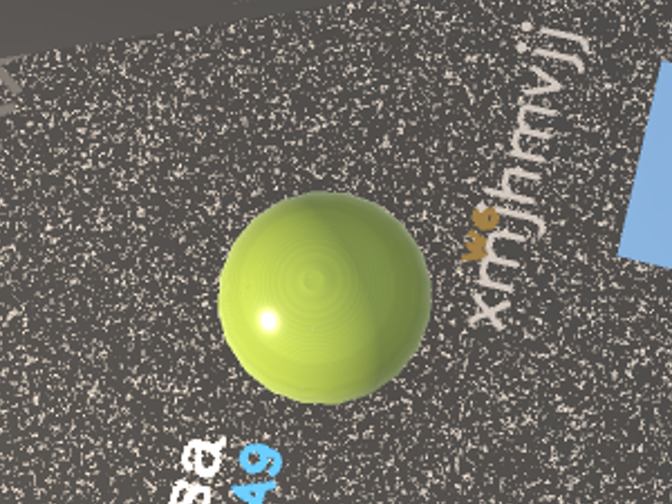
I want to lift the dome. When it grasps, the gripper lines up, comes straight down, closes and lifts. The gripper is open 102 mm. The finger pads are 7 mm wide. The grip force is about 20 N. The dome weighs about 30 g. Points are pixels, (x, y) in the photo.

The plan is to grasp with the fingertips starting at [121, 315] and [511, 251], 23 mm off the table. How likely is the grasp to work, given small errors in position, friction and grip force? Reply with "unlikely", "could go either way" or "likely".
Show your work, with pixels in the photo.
Way in: clear.
The fingers overlap it by 6 mm from their tips.
They meet a corner or a slope.
That's too steep for friction to hold.
Answer: unlikely
